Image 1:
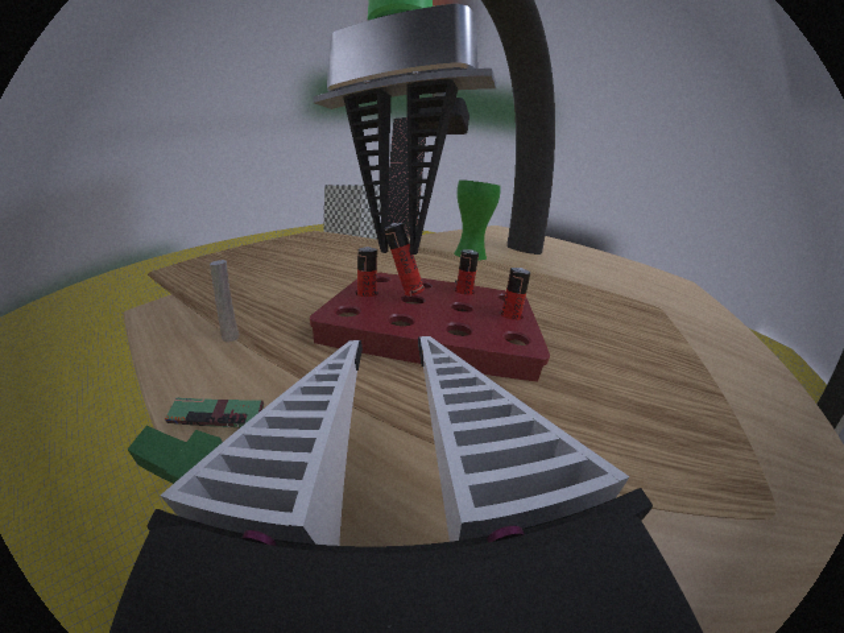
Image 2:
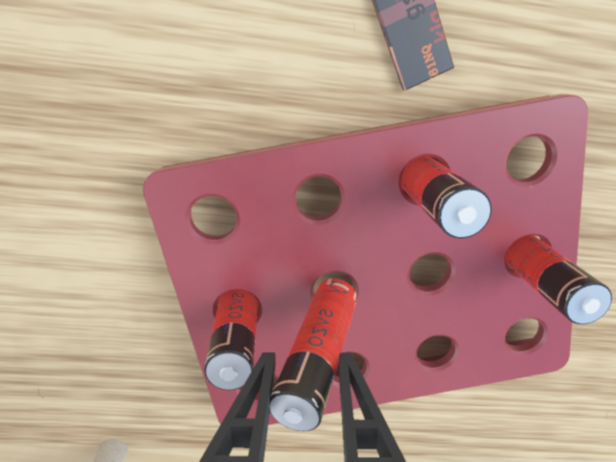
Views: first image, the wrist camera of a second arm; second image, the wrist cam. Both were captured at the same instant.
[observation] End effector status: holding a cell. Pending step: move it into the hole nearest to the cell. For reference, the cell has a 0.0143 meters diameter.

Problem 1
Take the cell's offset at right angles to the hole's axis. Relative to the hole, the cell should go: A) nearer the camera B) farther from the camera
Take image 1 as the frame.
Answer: A
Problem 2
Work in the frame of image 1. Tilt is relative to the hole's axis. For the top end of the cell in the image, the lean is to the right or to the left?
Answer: left
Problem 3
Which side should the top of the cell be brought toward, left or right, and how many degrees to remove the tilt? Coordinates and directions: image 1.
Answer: Right, 21°
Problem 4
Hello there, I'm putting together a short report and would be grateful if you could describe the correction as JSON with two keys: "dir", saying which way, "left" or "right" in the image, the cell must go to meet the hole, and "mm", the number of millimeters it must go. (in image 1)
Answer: {"dir": "left", "mm": 0.7}
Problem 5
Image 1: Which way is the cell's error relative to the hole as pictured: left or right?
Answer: Right
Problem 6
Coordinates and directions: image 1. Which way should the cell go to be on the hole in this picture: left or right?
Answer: left
